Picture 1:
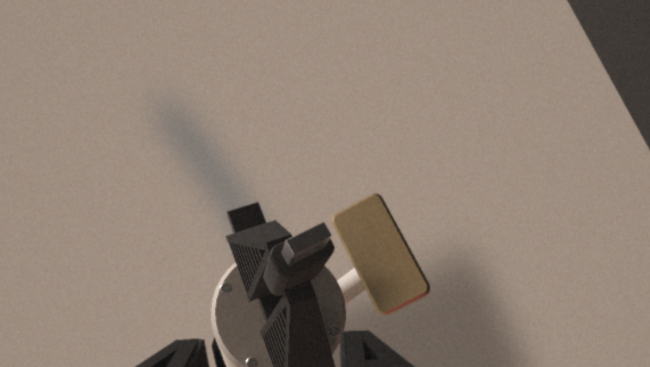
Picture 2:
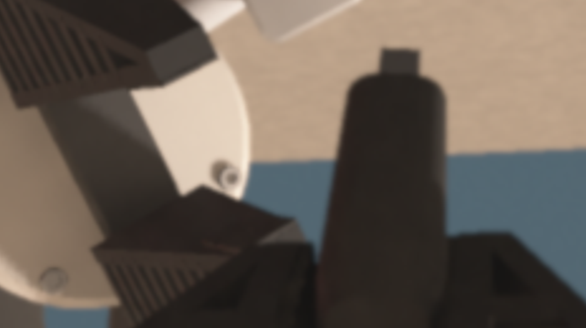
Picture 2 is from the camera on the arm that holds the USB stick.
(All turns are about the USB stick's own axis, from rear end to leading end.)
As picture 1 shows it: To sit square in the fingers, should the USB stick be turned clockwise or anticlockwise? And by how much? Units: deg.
8° clockwise
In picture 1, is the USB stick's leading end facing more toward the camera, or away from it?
toward
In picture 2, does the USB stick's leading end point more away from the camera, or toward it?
away
